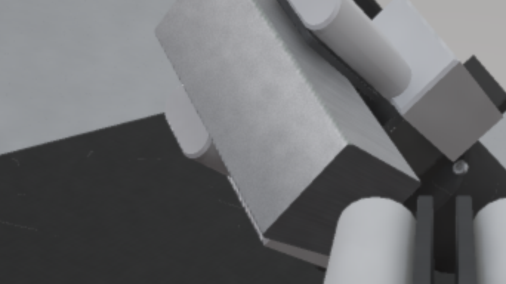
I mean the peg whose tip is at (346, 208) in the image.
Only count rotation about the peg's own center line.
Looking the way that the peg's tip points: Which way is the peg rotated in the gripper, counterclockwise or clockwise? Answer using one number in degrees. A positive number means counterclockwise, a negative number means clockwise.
-4
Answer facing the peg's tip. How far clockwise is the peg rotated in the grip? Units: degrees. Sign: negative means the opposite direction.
-4
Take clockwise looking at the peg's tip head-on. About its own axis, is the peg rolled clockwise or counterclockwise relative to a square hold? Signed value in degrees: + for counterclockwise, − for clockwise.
4
